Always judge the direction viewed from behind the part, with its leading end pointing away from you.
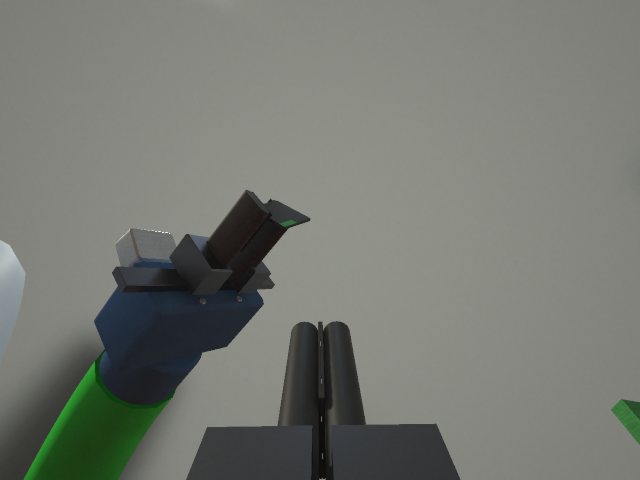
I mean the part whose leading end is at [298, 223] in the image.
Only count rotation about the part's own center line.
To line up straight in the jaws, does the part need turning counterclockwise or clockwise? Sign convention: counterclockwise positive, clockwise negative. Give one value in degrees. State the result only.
25
